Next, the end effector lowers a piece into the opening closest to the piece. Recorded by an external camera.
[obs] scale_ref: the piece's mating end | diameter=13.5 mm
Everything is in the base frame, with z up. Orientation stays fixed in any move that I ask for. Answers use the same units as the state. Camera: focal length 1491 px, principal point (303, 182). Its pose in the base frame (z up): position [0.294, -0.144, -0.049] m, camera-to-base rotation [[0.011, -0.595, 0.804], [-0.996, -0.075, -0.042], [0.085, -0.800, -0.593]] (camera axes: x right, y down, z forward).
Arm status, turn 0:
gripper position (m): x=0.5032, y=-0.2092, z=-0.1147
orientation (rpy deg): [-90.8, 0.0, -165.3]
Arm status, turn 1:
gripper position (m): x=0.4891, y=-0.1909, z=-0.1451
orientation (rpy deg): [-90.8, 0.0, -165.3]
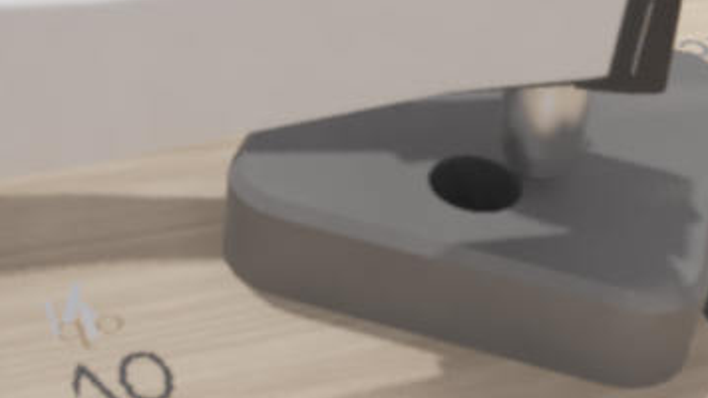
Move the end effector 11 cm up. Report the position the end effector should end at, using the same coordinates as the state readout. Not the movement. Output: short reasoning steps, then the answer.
Now at x=0.4891, y=-0.1909, z=-0.1451
Move by x=0.0000, y=0.0000, z=0.1100
x: 0.4891 + 0.0000 = 0.4891
y: -0.1909 + 0.0000 = -0.1909
z: -0.1451 + 0.1100 = -0.0351
So: x=0.4891, y=-0.1909, z=-0.0351
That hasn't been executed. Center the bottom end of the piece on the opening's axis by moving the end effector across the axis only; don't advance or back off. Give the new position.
x=0.4849, y=-0.1812, z=-0.1451
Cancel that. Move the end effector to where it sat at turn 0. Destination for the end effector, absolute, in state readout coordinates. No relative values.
x=0.5032, y=-0.2092, z=-0.1147
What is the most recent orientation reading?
[-90.8, 0.0, -165.3]
